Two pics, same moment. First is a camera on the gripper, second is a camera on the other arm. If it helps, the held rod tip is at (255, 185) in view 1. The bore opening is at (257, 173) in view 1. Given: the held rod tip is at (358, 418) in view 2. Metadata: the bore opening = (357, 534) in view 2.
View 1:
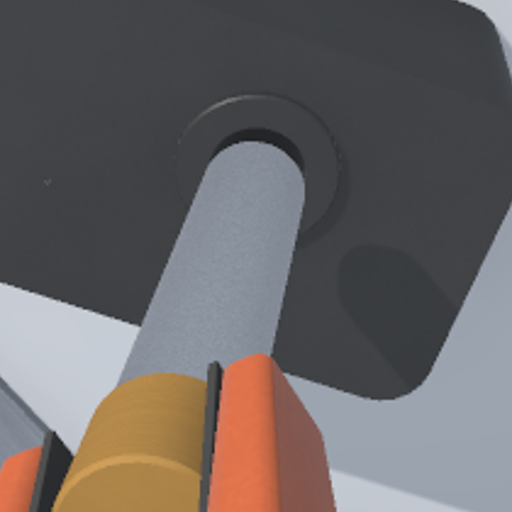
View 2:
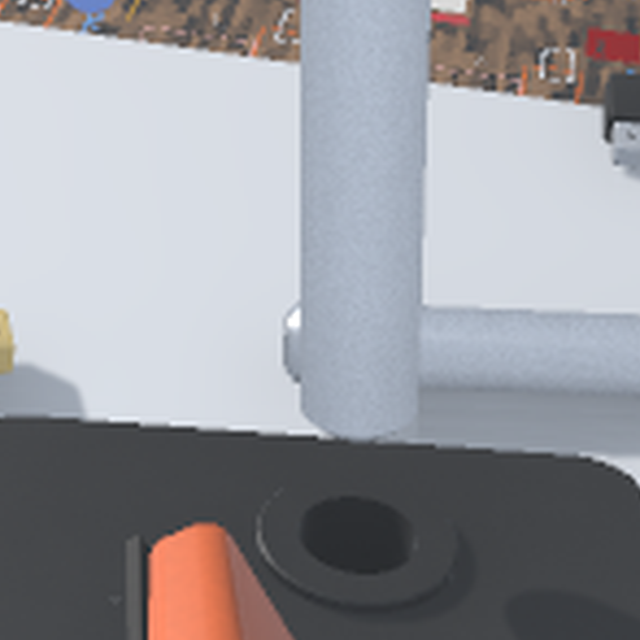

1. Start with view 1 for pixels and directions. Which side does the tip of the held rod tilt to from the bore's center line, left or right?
right
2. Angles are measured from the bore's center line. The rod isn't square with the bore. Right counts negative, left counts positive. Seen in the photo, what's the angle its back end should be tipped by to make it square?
-4°
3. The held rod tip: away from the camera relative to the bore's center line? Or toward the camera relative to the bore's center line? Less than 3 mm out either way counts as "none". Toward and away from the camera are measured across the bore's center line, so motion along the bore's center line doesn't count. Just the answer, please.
toward
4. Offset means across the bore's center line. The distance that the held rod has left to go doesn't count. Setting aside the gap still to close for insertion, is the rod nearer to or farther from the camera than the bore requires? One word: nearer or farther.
nearer
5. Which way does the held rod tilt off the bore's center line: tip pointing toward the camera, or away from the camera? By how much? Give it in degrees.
6 degrees away
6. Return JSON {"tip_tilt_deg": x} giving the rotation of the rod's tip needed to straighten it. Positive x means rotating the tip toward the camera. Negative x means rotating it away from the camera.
{"tip_tilt_deg": 6}
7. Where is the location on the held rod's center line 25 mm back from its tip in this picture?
(234, 250)
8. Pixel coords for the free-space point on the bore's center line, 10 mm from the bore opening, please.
(254, 201)
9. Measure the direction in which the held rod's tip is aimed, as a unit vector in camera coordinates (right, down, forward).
[0.09, -0.33, 0.94]
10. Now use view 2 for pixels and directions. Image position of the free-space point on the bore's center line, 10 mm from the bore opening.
(366, 475)
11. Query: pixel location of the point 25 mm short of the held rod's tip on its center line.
(361, 248)
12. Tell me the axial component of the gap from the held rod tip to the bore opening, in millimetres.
15.3
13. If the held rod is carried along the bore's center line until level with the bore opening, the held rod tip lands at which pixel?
(346, 509)
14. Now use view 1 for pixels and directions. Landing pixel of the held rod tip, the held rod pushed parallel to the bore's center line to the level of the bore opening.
(259, 142)
